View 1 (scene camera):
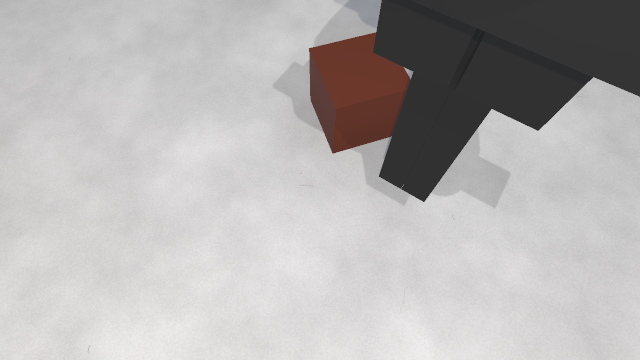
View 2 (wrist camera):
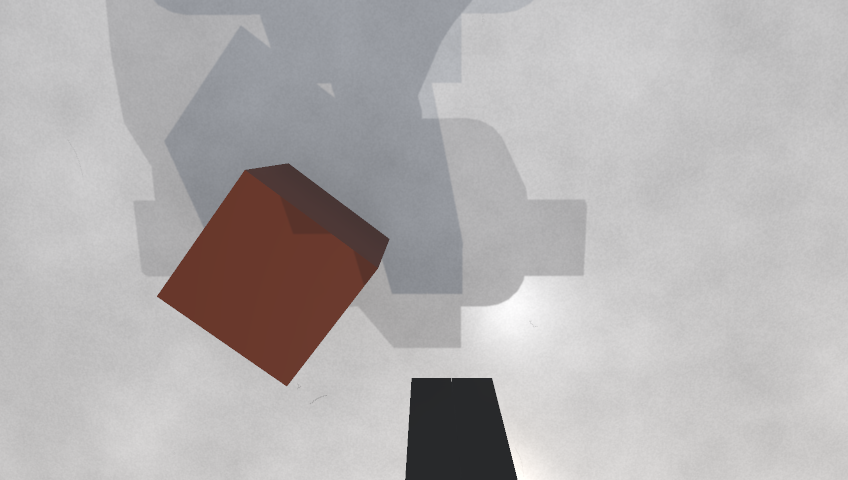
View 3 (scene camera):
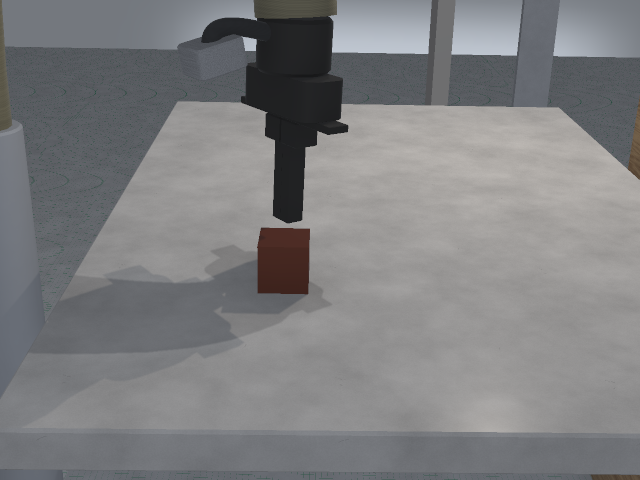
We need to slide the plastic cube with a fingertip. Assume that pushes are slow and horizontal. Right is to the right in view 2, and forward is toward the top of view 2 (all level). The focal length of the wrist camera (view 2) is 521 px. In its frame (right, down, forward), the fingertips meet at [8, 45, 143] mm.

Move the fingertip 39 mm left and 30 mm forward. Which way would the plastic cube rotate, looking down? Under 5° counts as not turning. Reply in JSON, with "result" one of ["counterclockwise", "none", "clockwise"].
{"result": "none"}

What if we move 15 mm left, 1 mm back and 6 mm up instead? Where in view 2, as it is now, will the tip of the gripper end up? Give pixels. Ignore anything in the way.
[394, 417]
